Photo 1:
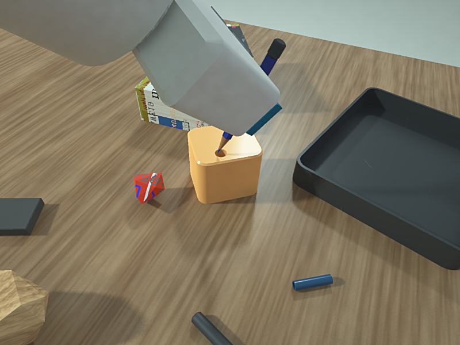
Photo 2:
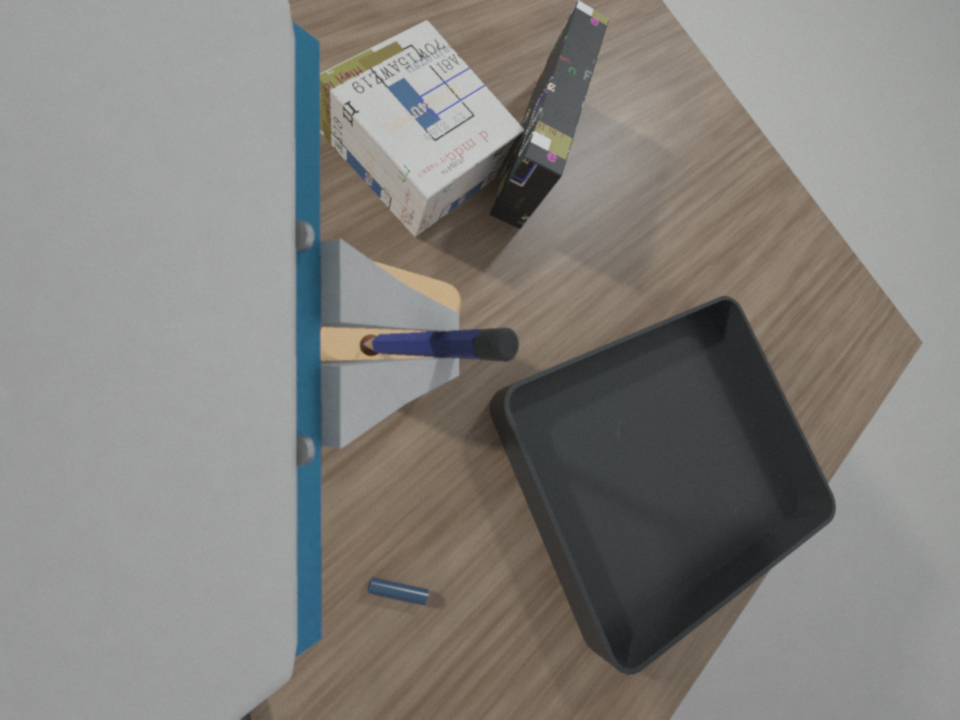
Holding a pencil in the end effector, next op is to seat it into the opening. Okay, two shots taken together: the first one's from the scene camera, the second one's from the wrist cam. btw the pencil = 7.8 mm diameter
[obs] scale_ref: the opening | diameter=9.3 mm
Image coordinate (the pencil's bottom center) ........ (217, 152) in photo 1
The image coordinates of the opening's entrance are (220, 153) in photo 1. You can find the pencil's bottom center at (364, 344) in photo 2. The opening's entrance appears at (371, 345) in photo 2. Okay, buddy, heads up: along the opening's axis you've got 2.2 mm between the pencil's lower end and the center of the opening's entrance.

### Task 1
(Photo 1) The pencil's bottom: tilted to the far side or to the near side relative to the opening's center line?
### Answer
far side

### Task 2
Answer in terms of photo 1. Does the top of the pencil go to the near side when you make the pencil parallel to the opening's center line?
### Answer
no

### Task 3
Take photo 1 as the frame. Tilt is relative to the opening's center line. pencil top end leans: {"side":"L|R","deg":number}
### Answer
{"side":"R","deg":22}

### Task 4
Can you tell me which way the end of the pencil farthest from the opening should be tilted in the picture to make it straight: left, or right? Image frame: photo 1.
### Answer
Left

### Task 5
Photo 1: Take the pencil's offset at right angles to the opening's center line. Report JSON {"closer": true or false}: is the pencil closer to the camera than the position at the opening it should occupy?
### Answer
{"closer": true}
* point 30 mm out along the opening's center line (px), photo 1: (221, 120)
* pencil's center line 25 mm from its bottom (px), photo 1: (231, 128)
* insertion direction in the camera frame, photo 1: [-0.03, 0.69, 0.72]
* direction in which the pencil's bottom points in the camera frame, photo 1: [-0.40, 0.60, 0.69]
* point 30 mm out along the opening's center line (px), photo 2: (376, 324)
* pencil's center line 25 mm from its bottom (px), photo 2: (389, 344)
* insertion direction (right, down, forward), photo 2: [-0.29, 0.22, 0.93]
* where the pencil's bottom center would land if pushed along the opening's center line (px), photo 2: (364, 345)
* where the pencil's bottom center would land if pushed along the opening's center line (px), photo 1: (217, 154)
